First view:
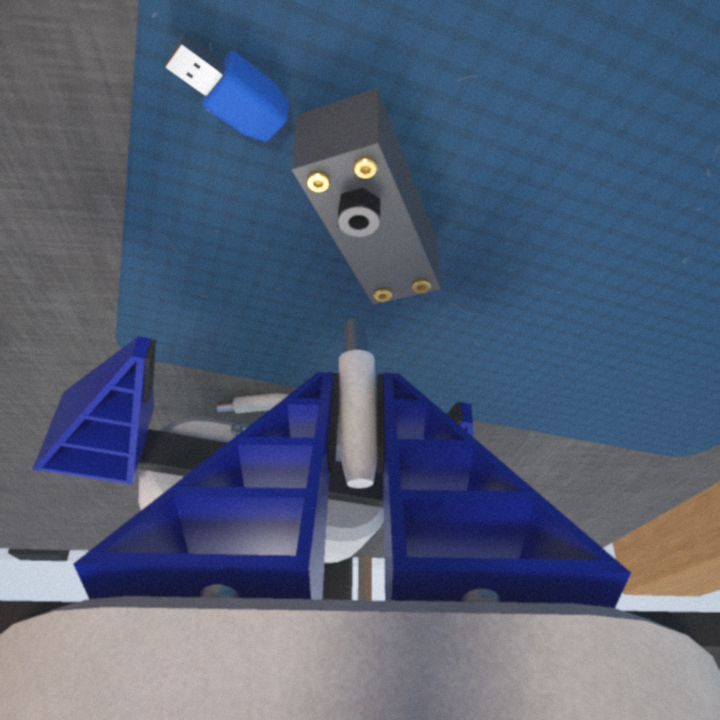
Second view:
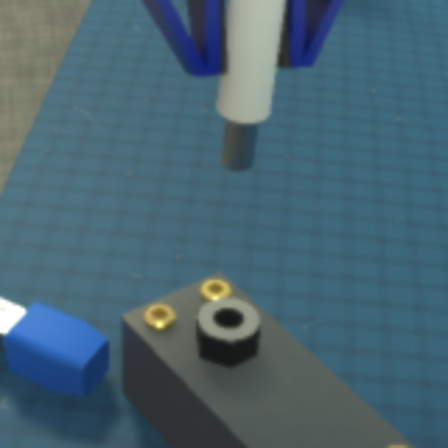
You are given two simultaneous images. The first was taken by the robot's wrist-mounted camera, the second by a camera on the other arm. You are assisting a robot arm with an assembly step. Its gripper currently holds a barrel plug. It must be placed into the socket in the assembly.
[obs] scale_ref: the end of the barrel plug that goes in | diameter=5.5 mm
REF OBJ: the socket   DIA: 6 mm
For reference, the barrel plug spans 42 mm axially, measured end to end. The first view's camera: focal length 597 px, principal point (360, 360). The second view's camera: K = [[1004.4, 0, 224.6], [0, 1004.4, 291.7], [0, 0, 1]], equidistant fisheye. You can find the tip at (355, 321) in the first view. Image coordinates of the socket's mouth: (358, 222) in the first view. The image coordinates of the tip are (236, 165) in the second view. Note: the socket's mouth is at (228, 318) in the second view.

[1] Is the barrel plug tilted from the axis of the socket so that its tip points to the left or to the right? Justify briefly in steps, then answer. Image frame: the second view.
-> Tip at (236, 165)
20 mm back along its center line: (249, 60)
If it were straight, that would be at (245, 60)
The difference has a component of 4.3 px to the right
At about 6.38 px/mm, that's 4.3 / 6.38 = 0.7 mm
Its tail end leans asin(0.7 / 20) = 2° that way, so its tip points to the left
=> left
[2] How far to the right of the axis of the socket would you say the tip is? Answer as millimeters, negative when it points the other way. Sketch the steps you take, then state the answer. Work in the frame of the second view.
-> Tip at (236, 165), socket at (228, 318)
Gap along the axis ≈ 34.5 mm
Pushed straight in, it lands at (224, 316)
Its miss has a component of 3.9 px to the left
Scale that way ≈ 5.28 px/mm
Offset = 3.9 / 5.28 = 0.7 mm
=> -0.7
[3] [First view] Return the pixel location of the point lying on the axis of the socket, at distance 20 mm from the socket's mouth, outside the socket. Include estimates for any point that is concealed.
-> (358, 278)
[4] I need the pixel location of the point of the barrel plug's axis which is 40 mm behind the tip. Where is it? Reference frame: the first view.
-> (359, 473)
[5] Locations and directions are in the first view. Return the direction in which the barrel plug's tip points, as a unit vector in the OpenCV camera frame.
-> [-0.03, -0.86, 0.52]
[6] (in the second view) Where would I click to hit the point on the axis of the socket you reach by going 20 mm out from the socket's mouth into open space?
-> (235, 235)
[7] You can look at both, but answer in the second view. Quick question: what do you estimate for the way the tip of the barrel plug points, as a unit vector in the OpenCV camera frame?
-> [-0.09, 0.75, 0.65]
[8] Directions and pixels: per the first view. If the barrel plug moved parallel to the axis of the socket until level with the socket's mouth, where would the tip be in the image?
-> (356, 220)
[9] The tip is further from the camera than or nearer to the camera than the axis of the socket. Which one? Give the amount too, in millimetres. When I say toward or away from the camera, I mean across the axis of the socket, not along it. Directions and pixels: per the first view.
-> nearer, 0.6 mm
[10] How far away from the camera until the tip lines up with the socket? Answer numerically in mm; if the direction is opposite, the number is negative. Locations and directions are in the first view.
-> 0.6
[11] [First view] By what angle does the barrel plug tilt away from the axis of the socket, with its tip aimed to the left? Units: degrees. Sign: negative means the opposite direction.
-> 2
